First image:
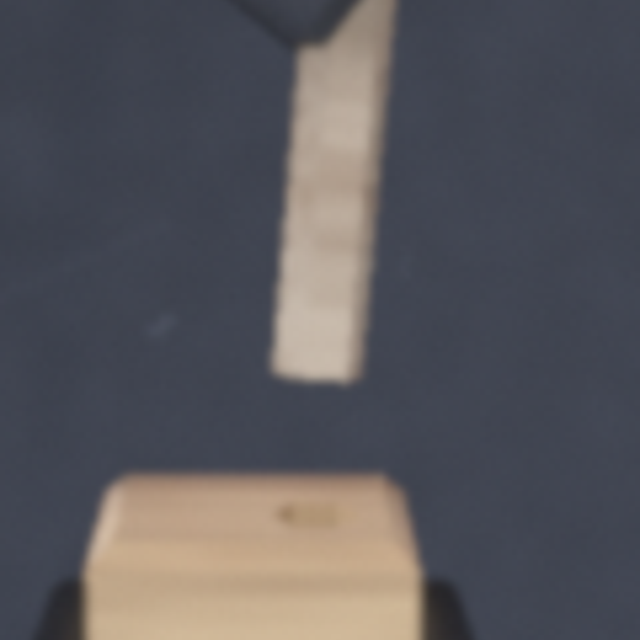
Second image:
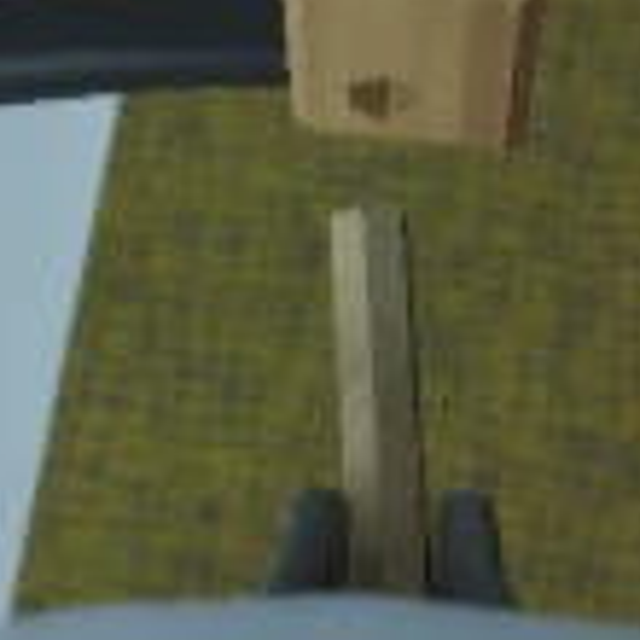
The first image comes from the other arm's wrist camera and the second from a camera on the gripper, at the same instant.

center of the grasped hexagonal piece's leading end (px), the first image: (316, 375)
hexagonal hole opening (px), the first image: (315, 514)
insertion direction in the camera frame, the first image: [0.00, 0.93, 0.37]
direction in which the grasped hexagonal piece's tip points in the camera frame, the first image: [-0.08, 0.98, 0.20]
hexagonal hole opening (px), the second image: (385, 100)
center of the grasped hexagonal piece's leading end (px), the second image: (369, 220)
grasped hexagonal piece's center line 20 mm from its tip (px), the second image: (382, 429)
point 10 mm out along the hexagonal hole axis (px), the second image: (372, 195)
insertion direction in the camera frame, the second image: [0.12, -0.95, 0.30]
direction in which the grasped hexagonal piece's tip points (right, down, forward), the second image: [-0.06, -0.97, 0.22]
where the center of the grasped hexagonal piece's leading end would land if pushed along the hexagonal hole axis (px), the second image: (385, 100)
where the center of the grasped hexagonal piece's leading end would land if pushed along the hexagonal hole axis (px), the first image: (315, 514)
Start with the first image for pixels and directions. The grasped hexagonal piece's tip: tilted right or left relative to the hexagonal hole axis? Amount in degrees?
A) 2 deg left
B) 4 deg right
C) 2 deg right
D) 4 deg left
D
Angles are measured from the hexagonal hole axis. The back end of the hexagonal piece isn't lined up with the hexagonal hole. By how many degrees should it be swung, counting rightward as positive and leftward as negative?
-4°
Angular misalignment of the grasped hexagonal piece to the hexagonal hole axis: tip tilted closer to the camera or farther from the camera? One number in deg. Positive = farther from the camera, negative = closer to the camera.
-10
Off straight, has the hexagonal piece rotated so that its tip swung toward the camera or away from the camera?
Toward the camera
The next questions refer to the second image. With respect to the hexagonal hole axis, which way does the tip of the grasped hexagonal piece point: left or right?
left
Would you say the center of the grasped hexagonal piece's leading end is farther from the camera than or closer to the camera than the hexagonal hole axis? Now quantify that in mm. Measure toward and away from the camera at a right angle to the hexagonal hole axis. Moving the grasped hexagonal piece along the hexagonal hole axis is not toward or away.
0 mm
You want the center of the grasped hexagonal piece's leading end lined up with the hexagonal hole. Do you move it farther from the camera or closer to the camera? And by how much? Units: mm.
0 mm
